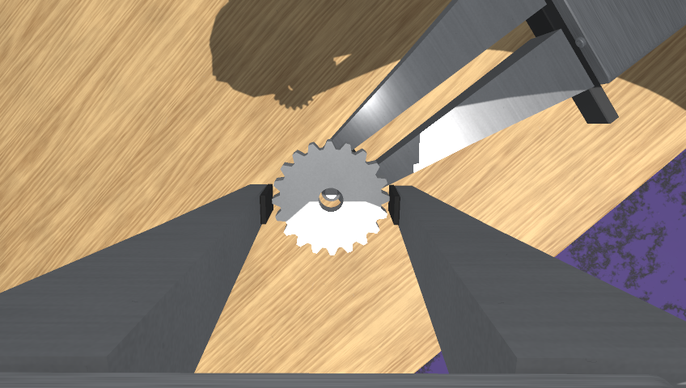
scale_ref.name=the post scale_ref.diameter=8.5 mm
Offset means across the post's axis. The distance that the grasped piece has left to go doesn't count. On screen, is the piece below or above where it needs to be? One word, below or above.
below
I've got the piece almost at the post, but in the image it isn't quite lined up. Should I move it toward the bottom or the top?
top
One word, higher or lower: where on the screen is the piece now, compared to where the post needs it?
lower
